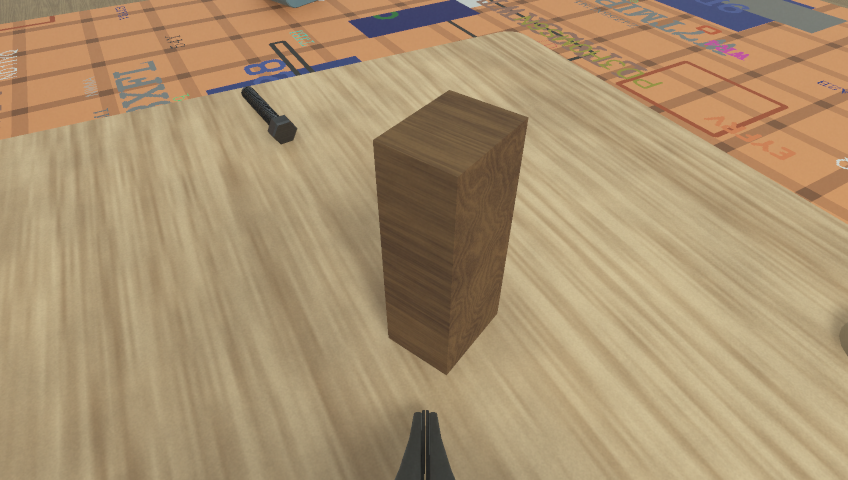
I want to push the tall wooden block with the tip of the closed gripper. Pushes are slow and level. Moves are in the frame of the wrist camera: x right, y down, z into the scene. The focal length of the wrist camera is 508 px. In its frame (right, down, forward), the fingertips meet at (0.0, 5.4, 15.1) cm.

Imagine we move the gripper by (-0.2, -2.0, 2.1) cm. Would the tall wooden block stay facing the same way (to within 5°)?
No

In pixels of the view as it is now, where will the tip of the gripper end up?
(418, 339)

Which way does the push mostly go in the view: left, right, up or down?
up

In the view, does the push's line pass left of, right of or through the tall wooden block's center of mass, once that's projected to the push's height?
Left of it

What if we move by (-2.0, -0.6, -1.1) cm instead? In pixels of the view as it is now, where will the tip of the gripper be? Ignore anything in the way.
(351, 415)

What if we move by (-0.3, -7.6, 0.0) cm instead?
(414, 164)

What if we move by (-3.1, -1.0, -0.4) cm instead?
(317, 390)
